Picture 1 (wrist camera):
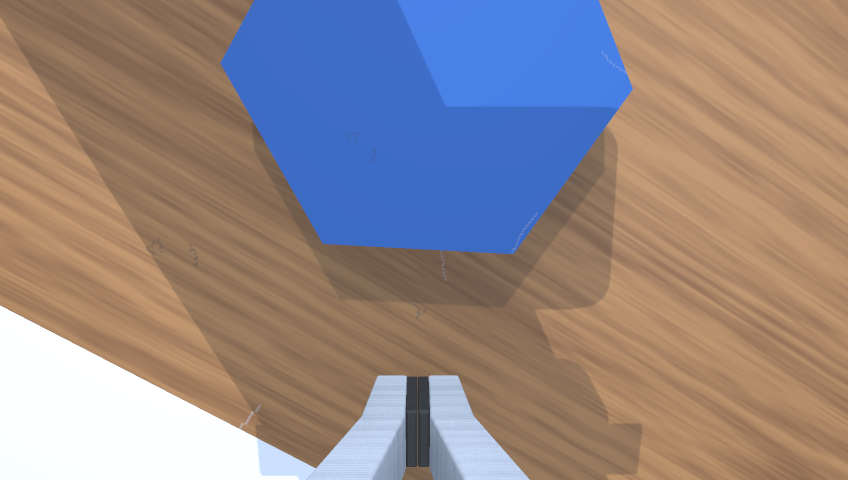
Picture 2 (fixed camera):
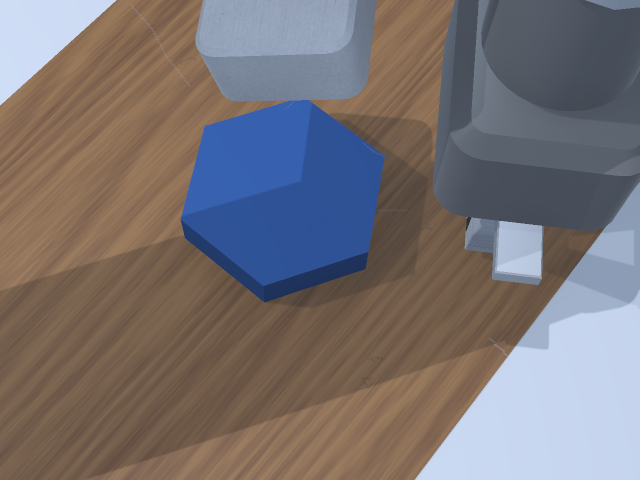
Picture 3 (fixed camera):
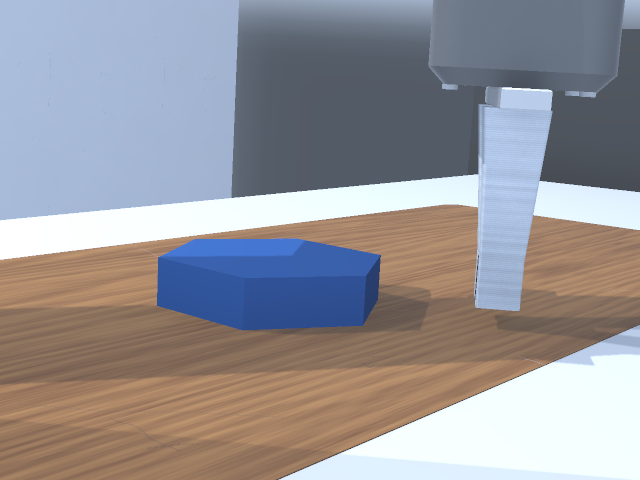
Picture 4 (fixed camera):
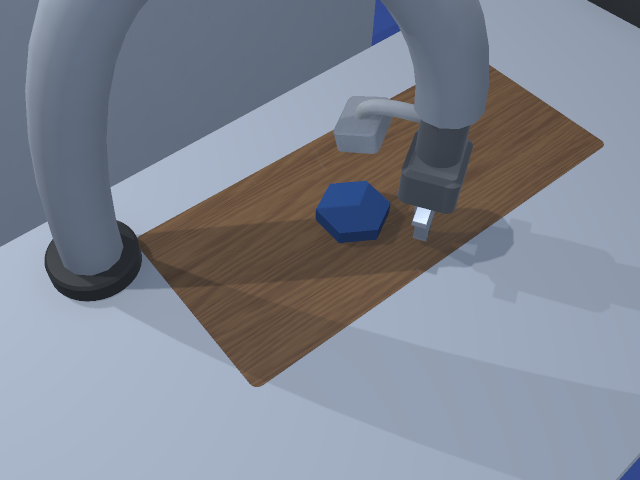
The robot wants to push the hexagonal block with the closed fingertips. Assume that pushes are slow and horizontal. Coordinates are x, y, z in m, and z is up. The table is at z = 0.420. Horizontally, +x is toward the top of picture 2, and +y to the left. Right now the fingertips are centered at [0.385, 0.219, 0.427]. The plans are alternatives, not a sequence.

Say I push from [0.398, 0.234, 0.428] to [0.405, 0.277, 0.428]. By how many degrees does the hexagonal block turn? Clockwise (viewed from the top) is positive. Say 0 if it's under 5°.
-7

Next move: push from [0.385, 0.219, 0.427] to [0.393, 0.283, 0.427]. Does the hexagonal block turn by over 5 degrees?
No.

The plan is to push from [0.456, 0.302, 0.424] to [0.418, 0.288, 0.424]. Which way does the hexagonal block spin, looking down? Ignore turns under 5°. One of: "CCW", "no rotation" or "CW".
CW
